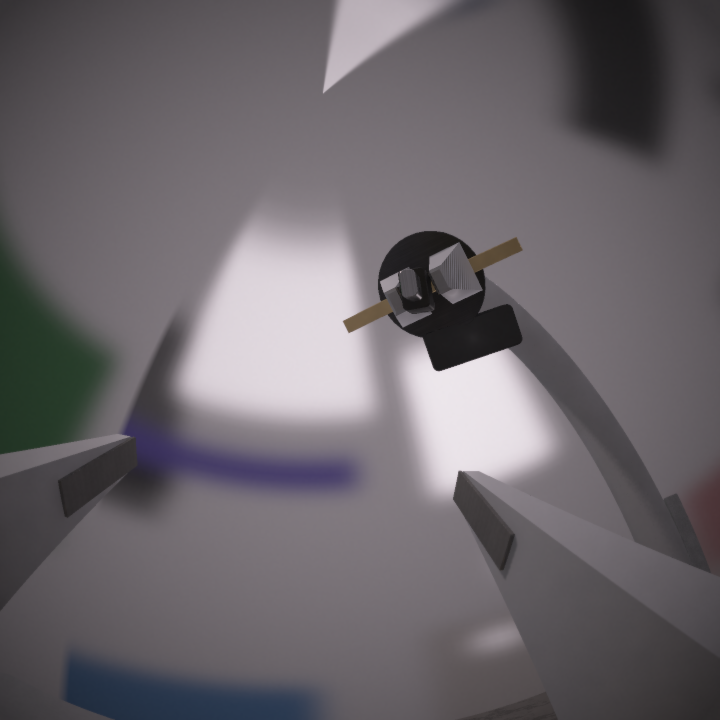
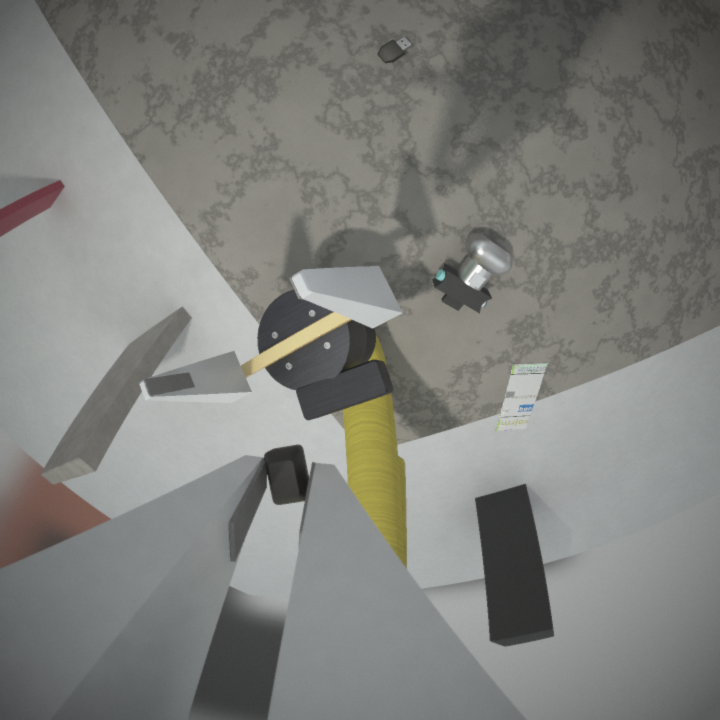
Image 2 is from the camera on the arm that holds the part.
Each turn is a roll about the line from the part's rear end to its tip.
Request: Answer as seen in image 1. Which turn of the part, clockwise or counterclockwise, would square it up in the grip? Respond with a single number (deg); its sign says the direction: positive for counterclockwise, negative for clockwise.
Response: 16
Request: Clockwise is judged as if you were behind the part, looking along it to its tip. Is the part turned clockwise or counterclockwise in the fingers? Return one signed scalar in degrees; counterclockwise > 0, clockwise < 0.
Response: 16
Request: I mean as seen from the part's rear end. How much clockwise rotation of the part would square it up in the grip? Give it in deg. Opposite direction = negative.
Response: 16
